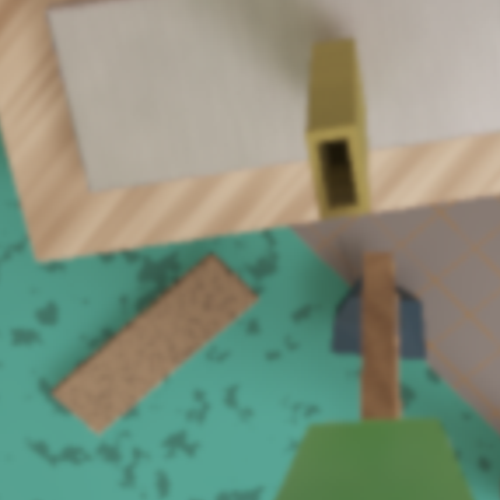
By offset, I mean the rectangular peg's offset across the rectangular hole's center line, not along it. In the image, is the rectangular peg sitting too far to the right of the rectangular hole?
Yes

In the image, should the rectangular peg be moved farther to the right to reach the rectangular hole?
No

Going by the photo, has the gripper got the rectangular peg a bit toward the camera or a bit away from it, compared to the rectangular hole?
A bit away from the camera, 20 mm.

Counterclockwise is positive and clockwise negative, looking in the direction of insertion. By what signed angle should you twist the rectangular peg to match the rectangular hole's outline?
+5.6°

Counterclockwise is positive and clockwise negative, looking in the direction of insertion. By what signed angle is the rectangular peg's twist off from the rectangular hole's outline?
-5.6°
